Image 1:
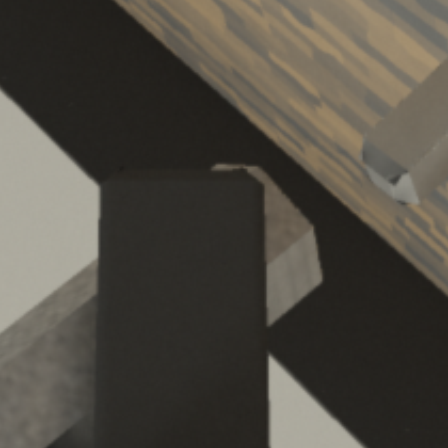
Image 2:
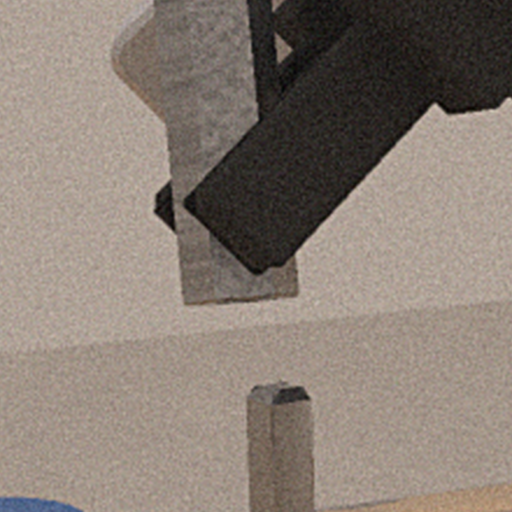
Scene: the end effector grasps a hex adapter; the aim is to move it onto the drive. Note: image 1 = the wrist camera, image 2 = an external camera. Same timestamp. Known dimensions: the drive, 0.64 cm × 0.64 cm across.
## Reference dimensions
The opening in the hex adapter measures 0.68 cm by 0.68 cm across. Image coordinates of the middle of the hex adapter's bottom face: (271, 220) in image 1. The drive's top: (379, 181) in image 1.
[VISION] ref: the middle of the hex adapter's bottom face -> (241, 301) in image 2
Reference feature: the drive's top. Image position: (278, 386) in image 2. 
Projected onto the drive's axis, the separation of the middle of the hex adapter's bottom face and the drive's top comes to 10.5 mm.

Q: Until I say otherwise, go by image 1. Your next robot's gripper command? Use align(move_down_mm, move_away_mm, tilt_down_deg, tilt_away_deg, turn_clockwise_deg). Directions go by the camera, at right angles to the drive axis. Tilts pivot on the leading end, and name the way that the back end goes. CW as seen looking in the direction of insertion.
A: align(4.3, 2.5, 4, 14, 3)
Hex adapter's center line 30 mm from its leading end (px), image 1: (22, 421)
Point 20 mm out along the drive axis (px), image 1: (228, 324)
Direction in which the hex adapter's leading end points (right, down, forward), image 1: [0.74, -0.61, 0.28]
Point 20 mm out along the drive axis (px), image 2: (274, 230)
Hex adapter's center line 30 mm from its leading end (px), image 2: (218, 63)
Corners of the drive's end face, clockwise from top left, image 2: (250, 385), (284, 379), (306, 387), (272, 392)
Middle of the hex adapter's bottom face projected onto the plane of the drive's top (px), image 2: (244, 382)
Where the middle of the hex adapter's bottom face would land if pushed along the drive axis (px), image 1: (353, 143)
